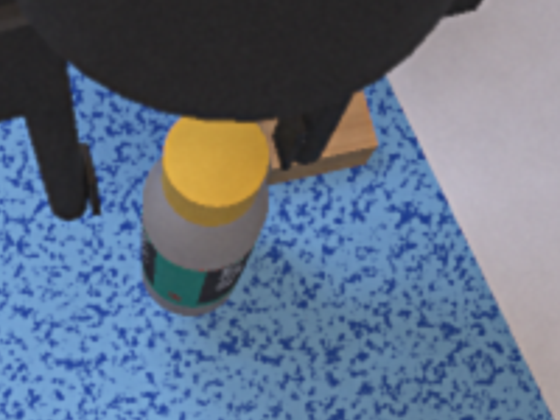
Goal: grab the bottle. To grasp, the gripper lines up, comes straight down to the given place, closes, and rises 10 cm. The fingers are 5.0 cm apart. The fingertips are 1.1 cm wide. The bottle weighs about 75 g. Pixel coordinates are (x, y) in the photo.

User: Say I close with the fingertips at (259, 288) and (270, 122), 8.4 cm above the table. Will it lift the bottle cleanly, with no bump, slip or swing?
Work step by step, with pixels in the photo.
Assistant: Way in: clear.
The fingers overlap it by 2.1 cm from their tips.
They meet a corner or a slope.
That's too steep for friction to hold.
Answer: No.
